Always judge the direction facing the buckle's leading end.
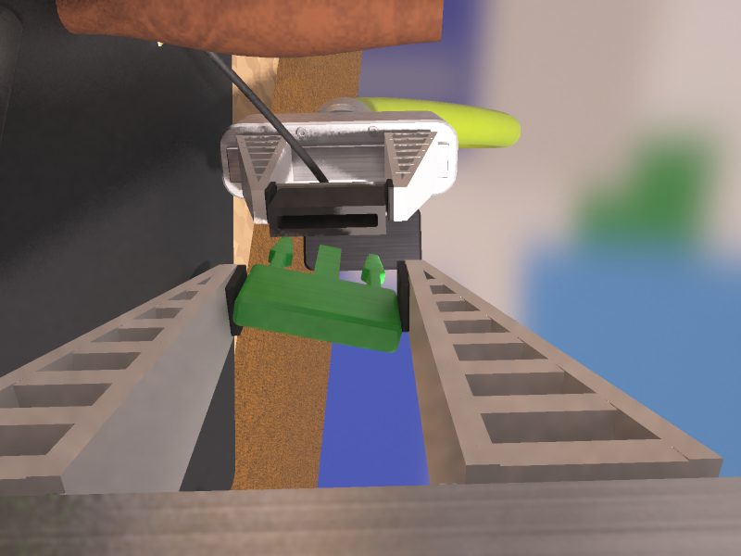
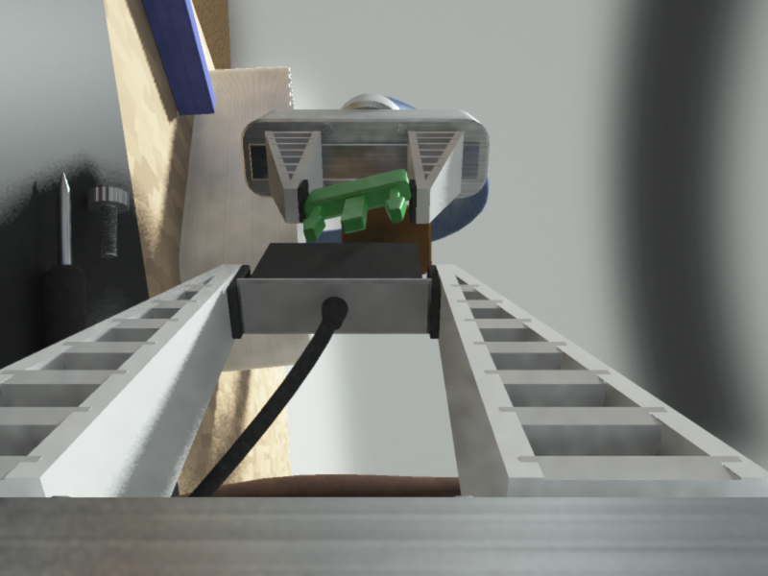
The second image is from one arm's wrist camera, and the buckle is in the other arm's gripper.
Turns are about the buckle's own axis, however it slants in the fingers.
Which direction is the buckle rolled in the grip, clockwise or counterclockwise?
Counterclockwise
